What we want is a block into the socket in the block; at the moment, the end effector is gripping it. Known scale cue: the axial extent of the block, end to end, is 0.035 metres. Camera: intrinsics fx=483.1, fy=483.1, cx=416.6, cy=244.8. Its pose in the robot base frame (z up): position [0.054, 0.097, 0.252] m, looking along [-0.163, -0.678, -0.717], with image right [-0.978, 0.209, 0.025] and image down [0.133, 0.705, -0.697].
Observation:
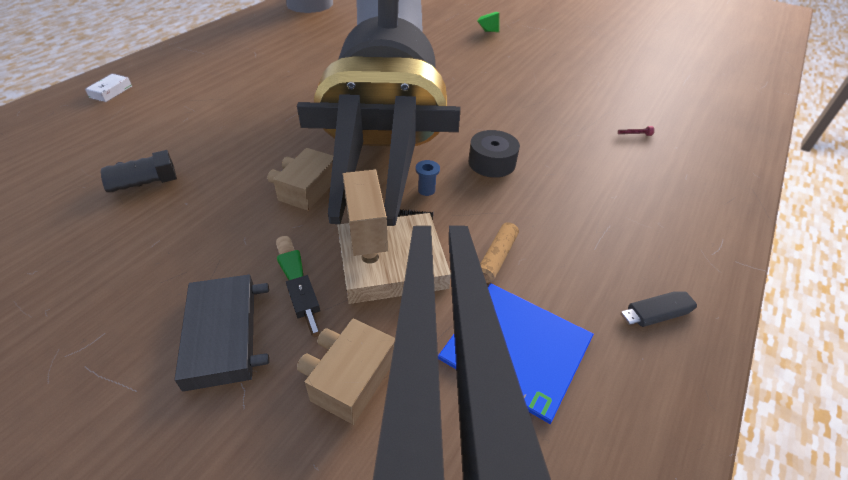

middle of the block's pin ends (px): x=367, y=242
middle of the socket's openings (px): x=368, y=246
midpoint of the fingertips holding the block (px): x=361, y=221
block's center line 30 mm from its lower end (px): x=364, y=202
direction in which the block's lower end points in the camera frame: [-0.01, 0.69, 0.72]
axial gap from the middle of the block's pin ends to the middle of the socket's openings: 6 mm
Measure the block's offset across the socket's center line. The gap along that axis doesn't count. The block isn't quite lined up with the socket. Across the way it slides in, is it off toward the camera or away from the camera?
toward
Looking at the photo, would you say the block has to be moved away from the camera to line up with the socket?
Yes
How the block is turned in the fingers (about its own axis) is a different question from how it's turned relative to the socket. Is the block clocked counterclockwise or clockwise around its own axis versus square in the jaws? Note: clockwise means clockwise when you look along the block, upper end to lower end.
counterclockwise
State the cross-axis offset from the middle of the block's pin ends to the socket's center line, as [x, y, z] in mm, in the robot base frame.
[-0.3, -2.9, 0.0]
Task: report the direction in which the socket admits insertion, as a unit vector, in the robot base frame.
[0.00, 0.00, -1.00]
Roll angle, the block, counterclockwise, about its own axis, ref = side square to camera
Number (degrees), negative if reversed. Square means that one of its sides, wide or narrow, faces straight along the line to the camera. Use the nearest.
3
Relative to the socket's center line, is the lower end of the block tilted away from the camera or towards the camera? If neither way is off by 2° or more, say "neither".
neither
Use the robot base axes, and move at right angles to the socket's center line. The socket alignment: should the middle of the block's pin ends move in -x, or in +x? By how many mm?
0 mm
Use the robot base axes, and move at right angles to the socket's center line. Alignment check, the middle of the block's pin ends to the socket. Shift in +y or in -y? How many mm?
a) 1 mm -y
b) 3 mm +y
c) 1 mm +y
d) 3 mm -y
d
